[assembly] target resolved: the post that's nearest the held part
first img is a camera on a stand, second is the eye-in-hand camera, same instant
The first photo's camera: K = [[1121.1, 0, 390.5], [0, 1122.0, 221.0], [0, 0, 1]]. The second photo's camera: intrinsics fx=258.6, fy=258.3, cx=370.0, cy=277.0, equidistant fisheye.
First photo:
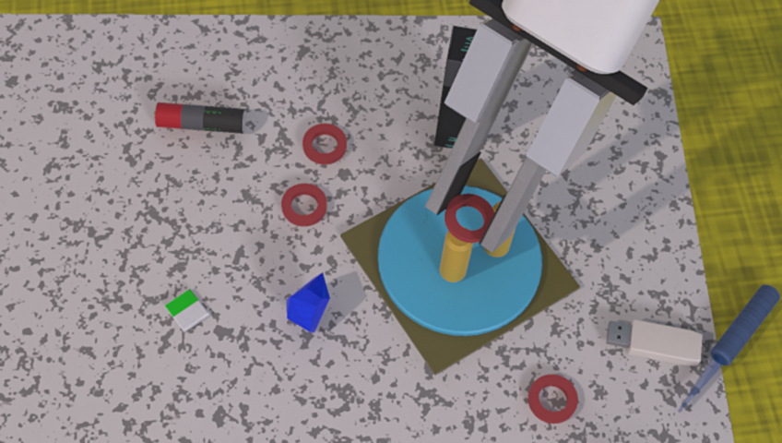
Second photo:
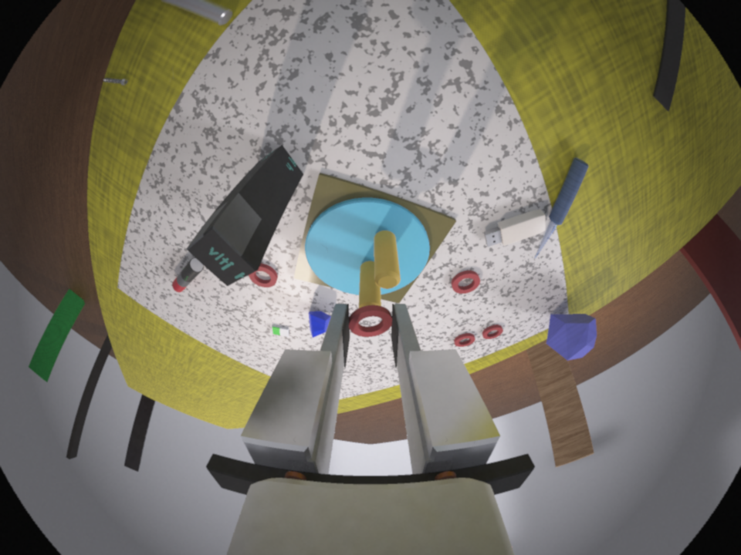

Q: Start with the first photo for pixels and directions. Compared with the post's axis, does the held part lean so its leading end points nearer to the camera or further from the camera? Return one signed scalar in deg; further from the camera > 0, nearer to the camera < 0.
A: 0
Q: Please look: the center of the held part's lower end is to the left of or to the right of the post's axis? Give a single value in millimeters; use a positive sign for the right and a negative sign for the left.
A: 3
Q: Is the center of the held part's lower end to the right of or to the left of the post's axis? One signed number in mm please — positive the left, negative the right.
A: -3
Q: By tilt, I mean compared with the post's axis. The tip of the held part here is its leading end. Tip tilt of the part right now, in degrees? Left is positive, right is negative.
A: +8°
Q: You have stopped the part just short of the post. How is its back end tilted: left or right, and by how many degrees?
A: Right, 8°
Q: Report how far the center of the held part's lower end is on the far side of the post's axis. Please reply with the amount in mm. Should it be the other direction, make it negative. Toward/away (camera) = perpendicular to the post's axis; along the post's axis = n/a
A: 5
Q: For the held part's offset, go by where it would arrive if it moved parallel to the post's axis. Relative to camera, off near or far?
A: Far
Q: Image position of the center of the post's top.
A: (460, 237)
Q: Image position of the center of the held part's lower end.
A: (468, 220)
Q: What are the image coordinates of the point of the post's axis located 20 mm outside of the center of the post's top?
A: (463, 218)
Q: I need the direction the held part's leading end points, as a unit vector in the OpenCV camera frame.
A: [-0.18, 0.42, 0.89]
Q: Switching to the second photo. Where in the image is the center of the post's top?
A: (369, 311)
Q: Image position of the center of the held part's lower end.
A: (369, 318)
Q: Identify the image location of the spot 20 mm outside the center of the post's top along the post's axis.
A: (369, 339)
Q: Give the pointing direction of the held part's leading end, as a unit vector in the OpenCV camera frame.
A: [-0.13, -0.68, 0.72]
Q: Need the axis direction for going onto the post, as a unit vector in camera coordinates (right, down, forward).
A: [0.00, -0.72, 0.69]
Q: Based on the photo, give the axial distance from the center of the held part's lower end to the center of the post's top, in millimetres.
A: 10 mm
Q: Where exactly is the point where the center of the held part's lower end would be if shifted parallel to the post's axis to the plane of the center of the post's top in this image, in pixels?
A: (369, 305)
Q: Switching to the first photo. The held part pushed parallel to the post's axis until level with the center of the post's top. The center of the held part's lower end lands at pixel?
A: (466, 228)
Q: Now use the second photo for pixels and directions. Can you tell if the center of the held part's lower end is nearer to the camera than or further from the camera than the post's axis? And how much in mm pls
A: nearer, 6 mm
